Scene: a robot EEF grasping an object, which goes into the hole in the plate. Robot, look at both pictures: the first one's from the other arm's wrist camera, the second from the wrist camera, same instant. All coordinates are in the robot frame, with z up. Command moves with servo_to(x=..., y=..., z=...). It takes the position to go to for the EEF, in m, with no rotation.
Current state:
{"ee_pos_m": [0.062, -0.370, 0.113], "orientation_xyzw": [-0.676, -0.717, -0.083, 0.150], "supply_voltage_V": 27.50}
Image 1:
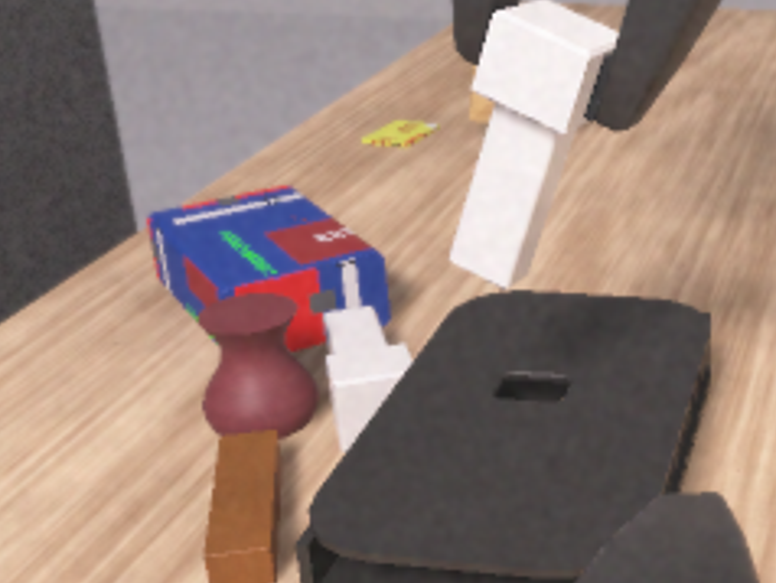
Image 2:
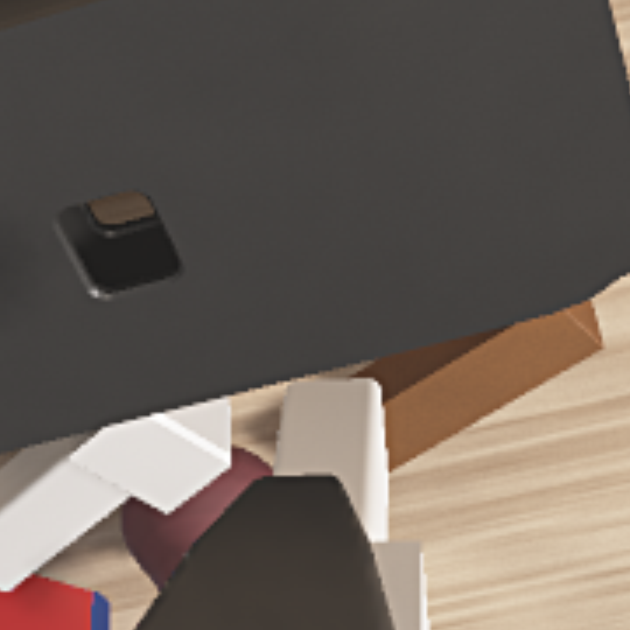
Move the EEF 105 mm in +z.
servo_to(x=0.062, y=-0.370, z=0.218)
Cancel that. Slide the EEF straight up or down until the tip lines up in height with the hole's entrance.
servo_to(x=0.062, y=-0.370, z=0.067)
